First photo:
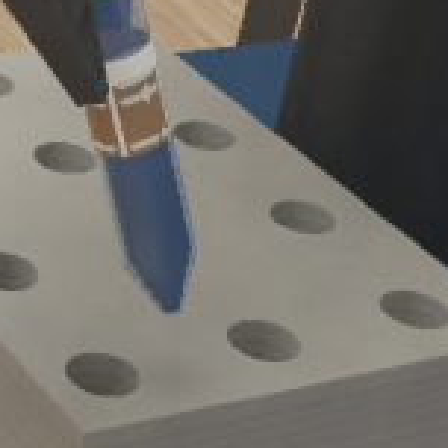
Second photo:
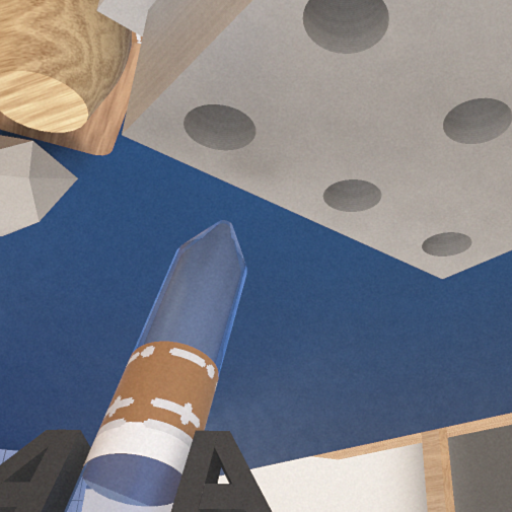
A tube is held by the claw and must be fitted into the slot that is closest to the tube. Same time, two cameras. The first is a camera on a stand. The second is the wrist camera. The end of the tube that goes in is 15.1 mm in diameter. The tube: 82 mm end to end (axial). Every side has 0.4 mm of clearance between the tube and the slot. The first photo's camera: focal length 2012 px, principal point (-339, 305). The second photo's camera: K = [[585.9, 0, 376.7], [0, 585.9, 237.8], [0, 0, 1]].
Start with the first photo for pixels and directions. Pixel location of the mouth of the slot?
(102, 374)

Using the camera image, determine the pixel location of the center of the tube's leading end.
(172, 311)

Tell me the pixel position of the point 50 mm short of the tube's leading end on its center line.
(122, 94)

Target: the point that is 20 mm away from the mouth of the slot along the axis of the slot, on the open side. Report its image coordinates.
(119, 295)

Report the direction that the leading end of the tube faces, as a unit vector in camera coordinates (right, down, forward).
[0.31, 0.84, 0.46]

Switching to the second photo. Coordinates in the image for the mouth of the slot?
(220, 128)

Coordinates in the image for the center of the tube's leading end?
(224, 226)

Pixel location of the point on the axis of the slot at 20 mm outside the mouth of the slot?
(212, 202)

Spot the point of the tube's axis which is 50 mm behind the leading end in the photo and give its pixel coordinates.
(157, 418)

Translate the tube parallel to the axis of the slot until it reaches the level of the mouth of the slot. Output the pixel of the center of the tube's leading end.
(231, 158)

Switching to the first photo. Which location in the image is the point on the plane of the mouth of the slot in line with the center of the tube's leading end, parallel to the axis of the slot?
(154, 387)

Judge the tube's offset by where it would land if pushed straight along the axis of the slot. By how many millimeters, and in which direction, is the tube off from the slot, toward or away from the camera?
1 mm toward the camera

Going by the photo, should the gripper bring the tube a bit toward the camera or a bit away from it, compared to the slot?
A bit away from the camera, 1 mm.

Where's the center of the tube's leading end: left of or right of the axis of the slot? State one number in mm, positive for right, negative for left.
11

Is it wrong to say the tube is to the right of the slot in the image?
No

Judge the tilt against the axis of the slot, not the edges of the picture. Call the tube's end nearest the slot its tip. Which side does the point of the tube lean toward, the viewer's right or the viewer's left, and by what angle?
The viewer's right, 22°

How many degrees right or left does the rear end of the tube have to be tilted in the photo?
22° right.

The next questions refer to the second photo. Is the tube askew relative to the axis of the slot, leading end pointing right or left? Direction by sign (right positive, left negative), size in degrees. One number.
9

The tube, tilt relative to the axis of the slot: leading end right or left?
Right

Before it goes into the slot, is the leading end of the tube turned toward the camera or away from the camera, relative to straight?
away

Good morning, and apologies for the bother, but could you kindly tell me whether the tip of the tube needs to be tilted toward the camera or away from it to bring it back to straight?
Toward
